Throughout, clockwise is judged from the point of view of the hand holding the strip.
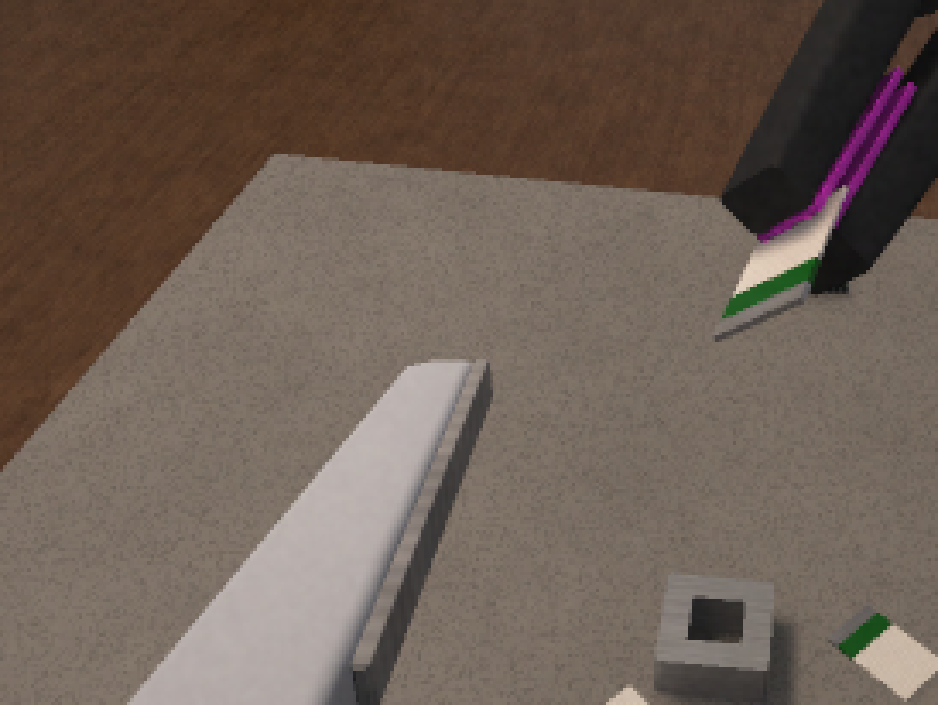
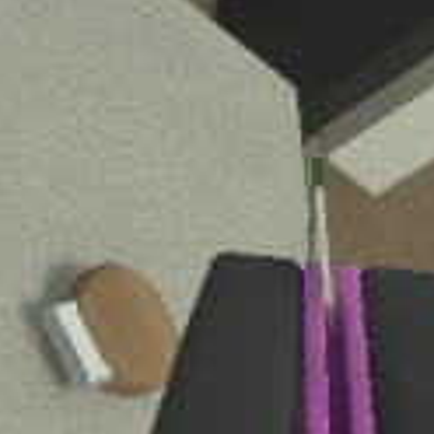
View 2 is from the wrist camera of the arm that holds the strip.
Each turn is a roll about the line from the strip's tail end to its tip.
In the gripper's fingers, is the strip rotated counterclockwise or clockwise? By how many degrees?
Counterclockwise, 5°

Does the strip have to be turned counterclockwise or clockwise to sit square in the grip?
Clockwise
